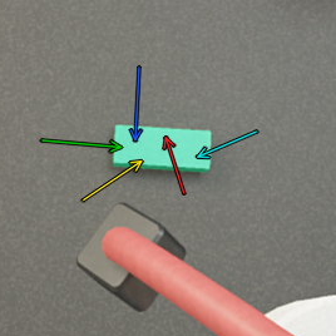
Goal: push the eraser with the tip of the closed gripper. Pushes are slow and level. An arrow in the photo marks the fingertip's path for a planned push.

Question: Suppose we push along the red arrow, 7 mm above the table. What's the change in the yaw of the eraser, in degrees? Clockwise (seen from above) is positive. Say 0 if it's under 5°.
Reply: -38
